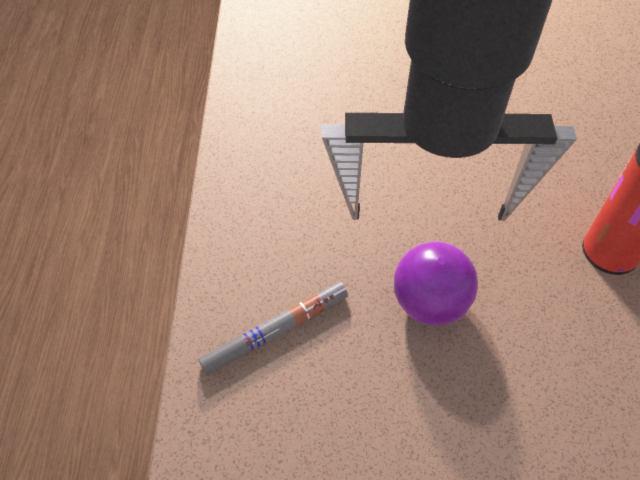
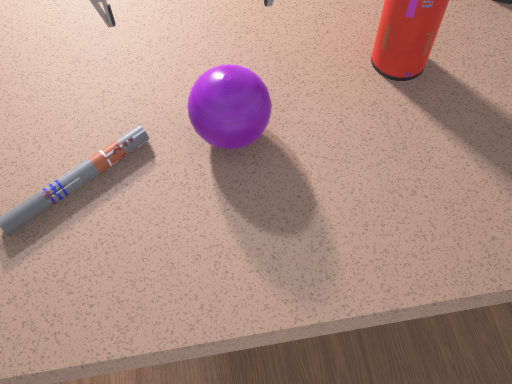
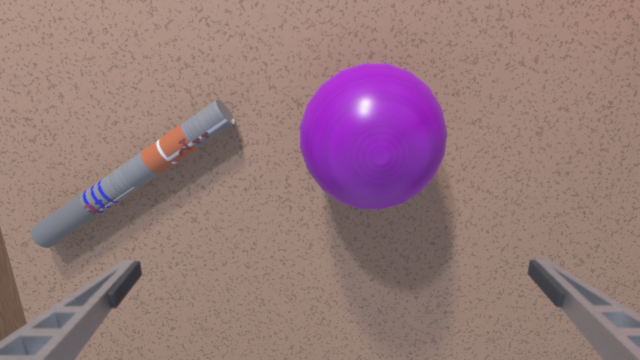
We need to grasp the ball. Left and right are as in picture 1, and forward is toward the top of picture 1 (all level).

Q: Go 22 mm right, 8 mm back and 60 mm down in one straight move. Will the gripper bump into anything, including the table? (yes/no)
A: no
